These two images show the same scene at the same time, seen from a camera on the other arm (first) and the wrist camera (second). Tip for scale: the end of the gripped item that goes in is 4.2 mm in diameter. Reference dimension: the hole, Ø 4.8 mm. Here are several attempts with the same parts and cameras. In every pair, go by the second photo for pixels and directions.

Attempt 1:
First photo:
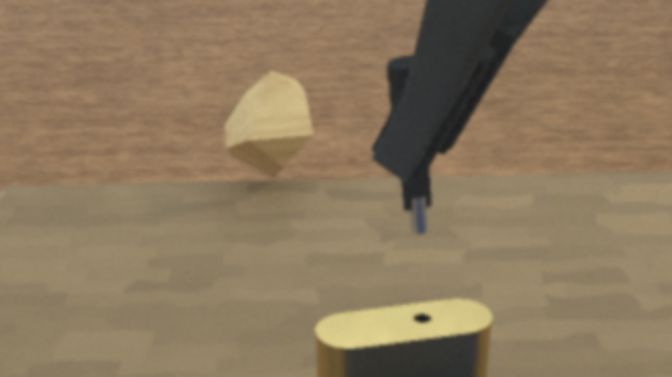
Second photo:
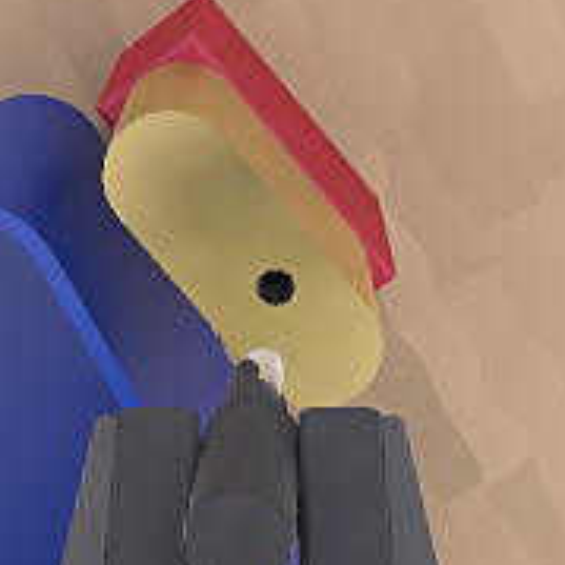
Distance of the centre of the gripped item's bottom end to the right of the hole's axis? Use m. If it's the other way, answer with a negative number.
-0.0014

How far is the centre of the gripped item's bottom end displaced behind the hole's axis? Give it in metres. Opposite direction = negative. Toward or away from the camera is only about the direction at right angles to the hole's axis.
-0.0011

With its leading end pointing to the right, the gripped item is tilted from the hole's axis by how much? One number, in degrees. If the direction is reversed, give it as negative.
3
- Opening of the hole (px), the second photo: (275, 287)
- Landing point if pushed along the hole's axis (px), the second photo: (264, 279)
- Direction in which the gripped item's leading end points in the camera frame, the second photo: [0.06, -0.08, 0.99]
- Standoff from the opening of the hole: 0.0246 m

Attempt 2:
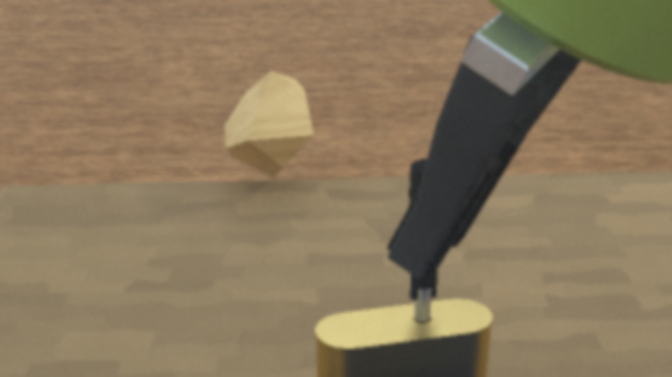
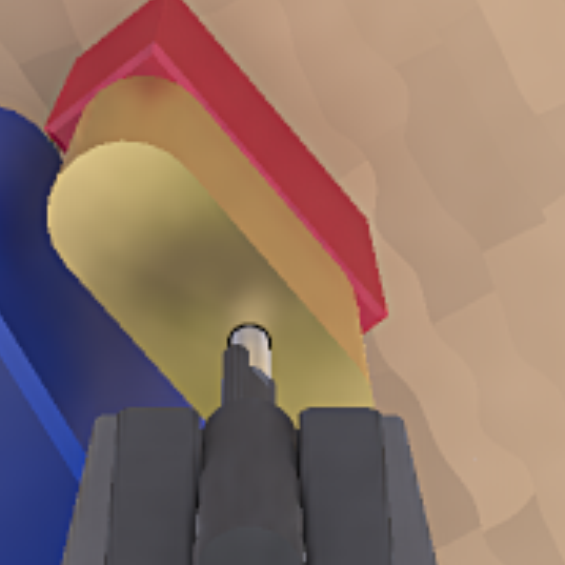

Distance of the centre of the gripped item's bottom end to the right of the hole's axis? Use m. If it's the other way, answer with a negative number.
0.0000

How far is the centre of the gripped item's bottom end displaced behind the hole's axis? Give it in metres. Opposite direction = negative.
0.0000

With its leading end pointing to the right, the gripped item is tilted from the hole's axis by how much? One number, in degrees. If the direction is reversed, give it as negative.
0
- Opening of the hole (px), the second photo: (249, 343)
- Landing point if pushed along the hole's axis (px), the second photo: (249, 343)
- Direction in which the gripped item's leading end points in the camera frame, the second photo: [0.00, -0.20, 0.98]
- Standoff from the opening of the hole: 0.0001 m
